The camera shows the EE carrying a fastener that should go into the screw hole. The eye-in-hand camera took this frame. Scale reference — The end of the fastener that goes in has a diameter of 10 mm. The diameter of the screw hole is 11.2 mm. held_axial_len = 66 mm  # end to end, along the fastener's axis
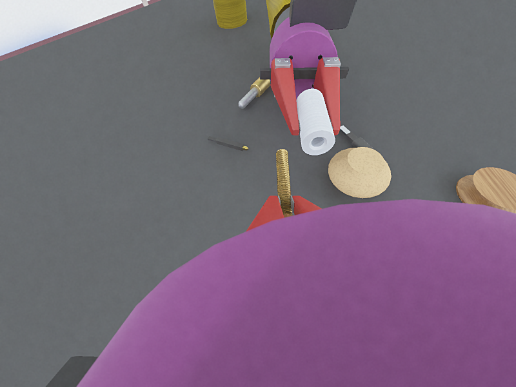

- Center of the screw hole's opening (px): (318, 143)
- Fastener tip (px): (281, 152)
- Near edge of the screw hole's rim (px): (317, 138)
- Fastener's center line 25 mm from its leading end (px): (283, 177)
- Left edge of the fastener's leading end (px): (276, 153)
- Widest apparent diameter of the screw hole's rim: 14 px
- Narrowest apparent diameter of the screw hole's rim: 9 px
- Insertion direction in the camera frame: [0.03, -0.84, 0.55]
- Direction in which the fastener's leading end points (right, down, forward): [0.02, -0.88, 0.48]
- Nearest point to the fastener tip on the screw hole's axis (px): (320, 154)
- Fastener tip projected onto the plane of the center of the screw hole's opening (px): (281, 142)
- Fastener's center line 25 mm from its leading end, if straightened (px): (283, 176)
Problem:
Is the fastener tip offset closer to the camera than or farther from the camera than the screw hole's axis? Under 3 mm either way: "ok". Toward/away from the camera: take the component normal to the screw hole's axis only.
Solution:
Closer
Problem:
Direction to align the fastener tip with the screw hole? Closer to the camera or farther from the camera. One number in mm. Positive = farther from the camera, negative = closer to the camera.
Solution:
9.9
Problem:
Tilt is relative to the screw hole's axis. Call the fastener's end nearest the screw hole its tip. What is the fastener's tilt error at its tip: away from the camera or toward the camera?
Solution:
The tip is off by 4° toward the camera.
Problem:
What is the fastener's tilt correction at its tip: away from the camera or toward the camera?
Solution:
The tip needs 4° away from the camera.
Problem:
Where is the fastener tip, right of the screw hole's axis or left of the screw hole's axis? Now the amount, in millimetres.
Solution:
30.7 mm left
